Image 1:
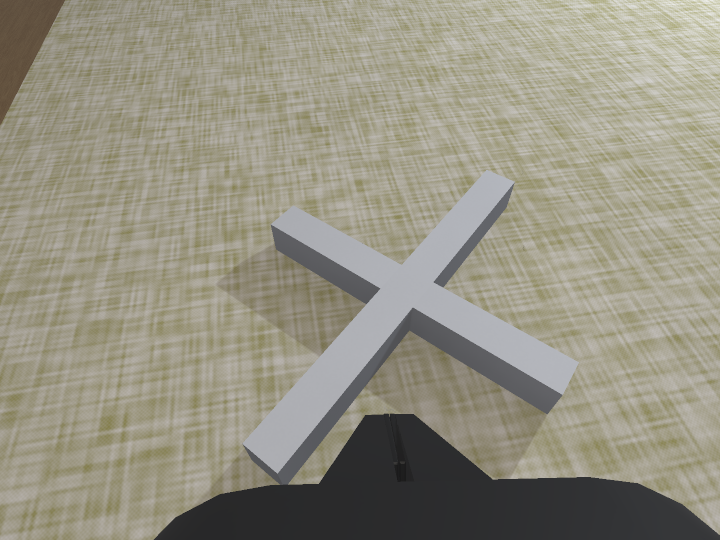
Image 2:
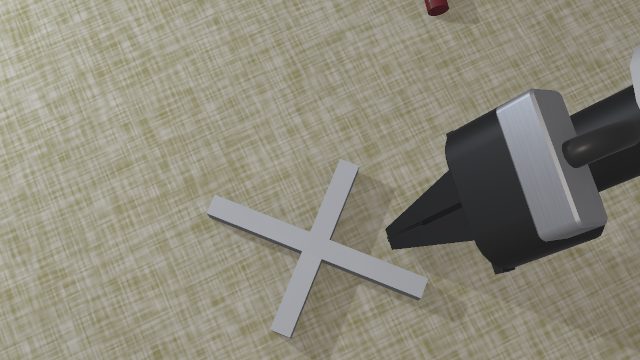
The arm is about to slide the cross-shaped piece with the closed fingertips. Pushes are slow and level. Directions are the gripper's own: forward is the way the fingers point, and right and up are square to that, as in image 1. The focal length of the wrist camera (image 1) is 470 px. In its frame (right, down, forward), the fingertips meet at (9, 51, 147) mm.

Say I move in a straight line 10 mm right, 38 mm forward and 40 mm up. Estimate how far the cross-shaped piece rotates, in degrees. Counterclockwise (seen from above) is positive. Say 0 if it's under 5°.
0
